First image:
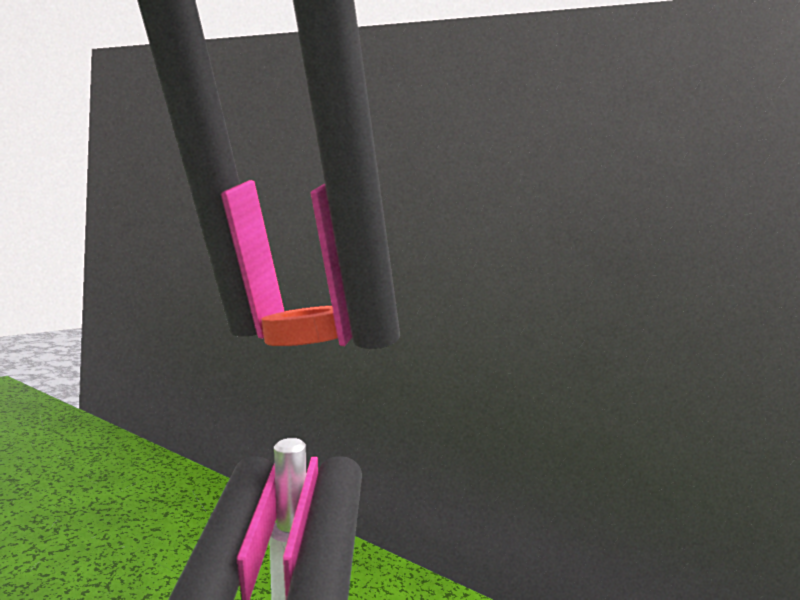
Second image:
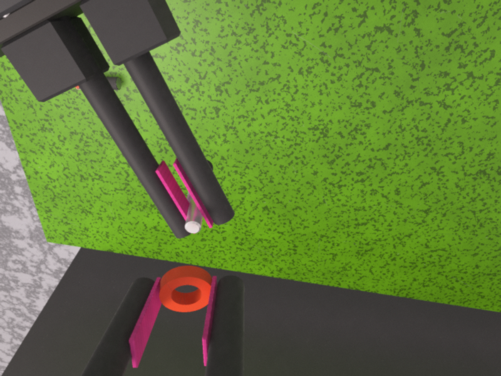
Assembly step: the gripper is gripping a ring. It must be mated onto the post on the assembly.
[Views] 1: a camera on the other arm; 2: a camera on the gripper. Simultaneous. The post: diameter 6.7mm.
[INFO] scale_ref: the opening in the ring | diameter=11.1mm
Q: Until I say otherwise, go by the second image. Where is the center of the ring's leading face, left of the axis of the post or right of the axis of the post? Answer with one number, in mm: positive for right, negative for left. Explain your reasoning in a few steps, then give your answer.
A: Leading end at (186, 283), post at (192, 228)
Gap along the axis ≈ 21.7 mm
Pushed straight on, it lands at (193, 242)
Its miss has a component of 2.8 px right
Scale that way ≈ 2.42 px/mm
Offset = 2.8 / 2.42 = 1.2 mm
Answer: 1.2
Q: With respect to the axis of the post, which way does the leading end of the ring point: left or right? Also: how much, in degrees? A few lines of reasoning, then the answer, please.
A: Leading end at (186, 283)
10 mm back along its center line: (186, 305)
If it were straight, that would be at (183, 305)
The difference has a component of 3.3 px right
At about 2.87 px/mm, that's 3.3 / 2.87 = 1.1 mm
Its tail end leans asin(1.1 / 10) = 6° that way, so its leading end points left
Answer: Left, 6°
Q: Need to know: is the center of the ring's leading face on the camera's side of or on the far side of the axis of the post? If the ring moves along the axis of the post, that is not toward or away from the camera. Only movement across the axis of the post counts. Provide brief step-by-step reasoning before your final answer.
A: The second image: leading end at (186, 283), post at (192, 228)
The first image: leading end at (309, 337), post at (289, 442)
Let g be the gap along the axis, d the offset away from the second image's camera, and s the offset to the right in the second image
s ≈ 1.1 mm
In the second image it looks 20.4 mm out along the axis: 0.67 g + 0.74 d = 20.4
In the first image it looks 22.4 mm out along the axis: 0.93 g + 0.26 d + 0.27 s = 22.4
Solving: g = 21.5 mm, d = 8.1 mm
Answer: Far side
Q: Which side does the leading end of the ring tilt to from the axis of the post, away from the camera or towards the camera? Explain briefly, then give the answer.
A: If it were straight, the ring would be seen about 51° from end-on
It's seen about 49° from end-on
Its tail end leans 51 - 49 = 2° towards the camera, so its leading end points away from the camera
Answer: Away
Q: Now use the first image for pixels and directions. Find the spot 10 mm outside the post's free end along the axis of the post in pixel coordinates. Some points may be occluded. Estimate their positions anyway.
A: (288, 398)
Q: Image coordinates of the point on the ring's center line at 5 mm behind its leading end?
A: (306, 314)
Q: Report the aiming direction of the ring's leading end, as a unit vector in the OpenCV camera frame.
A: [0.11, 0.99, 0.10]
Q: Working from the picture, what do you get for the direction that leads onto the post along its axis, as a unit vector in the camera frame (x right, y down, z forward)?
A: [0.00, 0.99, 0.14]
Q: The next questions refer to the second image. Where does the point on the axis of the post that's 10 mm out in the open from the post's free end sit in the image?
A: (189, 245)
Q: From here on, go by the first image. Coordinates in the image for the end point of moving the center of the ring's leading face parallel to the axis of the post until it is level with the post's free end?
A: (311, 430)
